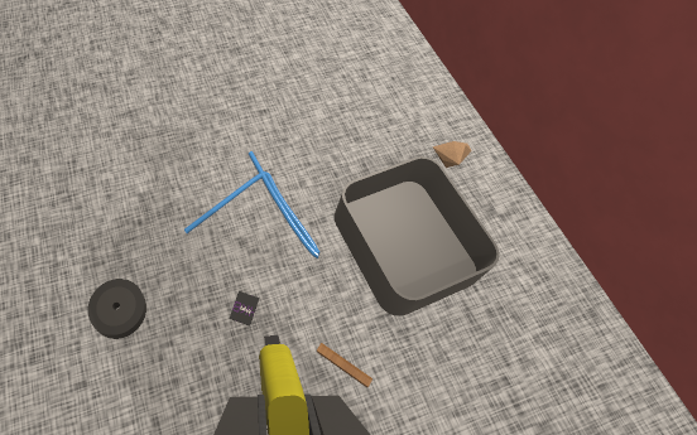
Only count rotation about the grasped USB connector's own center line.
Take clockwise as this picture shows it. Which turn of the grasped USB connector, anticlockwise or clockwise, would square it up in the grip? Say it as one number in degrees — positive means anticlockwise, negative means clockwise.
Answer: -3.4

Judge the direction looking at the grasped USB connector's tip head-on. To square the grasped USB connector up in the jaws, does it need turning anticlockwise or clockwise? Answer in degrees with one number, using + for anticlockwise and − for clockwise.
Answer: 3.4

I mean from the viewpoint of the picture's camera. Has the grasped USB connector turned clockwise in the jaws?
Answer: no
